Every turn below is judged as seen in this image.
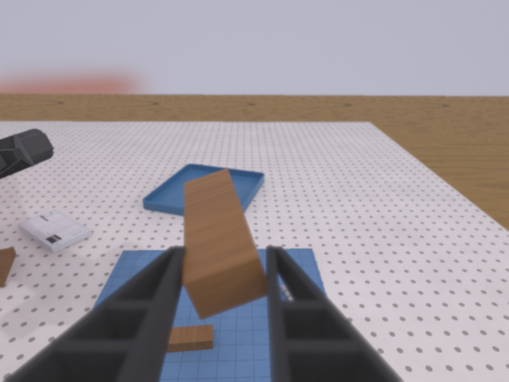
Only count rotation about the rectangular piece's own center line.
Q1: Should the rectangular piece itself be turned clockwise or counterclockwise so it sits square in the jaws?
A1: clockwise
